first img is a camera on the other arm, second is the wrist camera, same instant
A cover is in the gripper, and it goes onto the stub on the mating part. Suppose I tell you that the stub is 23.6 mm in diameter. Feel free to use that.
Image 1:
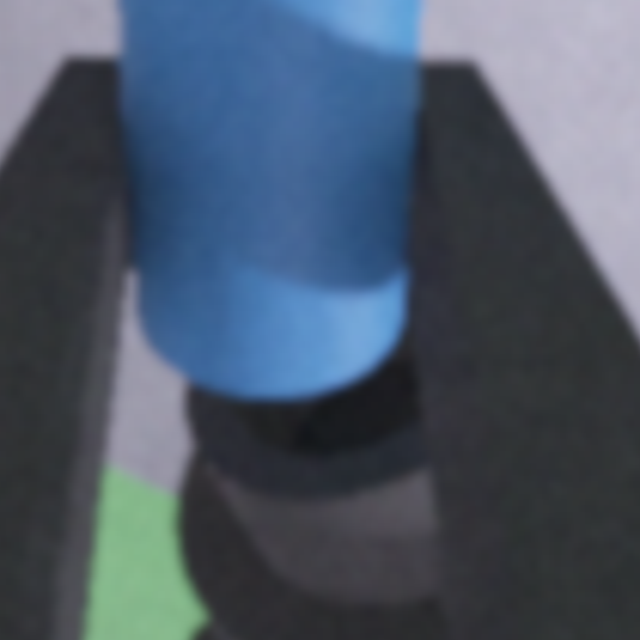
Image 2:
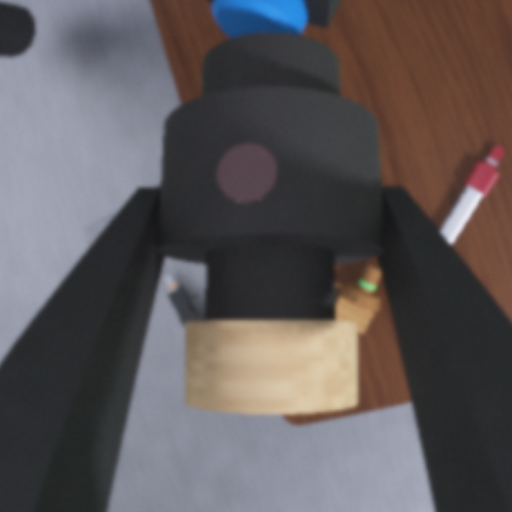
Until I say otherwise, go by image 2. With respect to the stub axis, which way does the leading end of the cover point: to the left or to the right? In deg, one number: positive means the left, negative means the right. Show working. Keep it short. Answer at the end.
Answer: Leading end at (270, 65)
50 mm back along its center line: (271, 267)
If it were straight, that would be at (189, 251)
The difference has a component of 80.2 px to the right
At about 4.44 px/mm, that's 80.2 / 4.44 = 18.1 mm
Its back end leans asin(18.1 / 50) = 21° that way, so its leading end points to the left
Answer: 21
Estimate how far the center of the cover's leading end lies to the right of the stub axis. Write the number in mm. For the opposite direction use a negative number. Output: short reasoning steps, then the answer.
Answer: Leading end at (270, 65), stub at (251, 29)
Gap along the axis ≈ 6.9 mm
Pushed straight on, it lands at (280, 43)
Its miss has a component of 32.1 px to the right
Scale that way ≈ 3.98 px/mm
Offset = 32.1 / 3.98 = 8.1 mm
Answer: 8.1
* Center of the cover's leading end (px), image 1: (347, 353)
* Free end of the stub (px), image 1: (268, 320)
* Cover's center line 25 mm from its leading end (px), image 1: (424, 503)
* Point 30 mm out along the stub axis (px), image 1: (267, 540)
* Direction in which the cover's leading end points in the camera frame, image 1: [-0.35, -0.72, -0.60]
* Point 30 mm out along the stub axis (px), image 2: (203, 132)
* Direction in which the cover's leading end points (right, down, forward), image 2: [0.00, -0.98, 0.20]
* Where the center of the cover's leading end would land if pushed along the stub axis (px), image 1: (349, 297)
